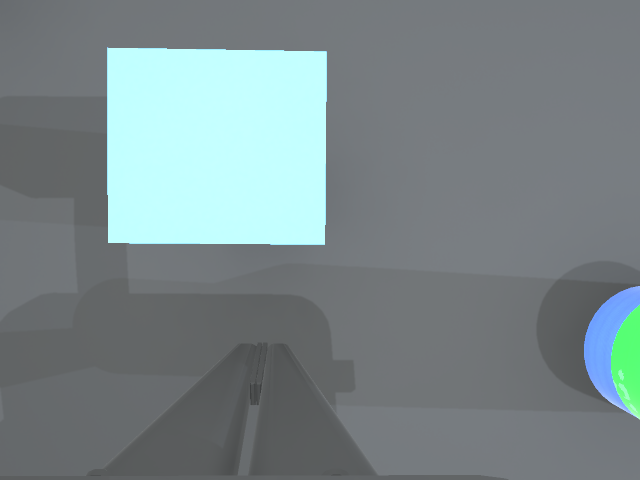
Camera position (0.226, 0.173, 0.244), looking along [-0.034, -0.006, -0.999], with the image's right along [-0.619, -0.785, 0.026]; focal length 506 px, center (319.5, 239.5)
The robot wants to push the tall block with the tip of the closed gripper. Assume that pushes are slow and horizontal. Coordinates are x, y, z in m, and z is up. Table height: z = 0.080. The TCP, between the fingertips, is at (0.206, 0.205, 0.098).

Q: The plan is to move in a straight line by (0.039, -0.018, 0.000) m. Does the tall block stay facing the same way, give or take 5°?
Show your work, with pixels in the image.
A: The push goes from (262, 352) to (228, 206).
In the image, it goes mostly up.
The center of mass is at (253, 179). Projected to the push's height, it's at (263, 189).
The push's line passes left of the center of mass.
Pushing up, left of the center of mass, turns it clockwise.
Answer: No.

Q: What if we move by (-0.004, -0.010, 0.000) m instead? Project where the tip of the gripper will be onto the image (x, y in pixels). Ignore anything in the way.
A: (298, 340)

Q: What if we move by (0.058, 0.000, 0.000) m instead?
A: (135, 193)
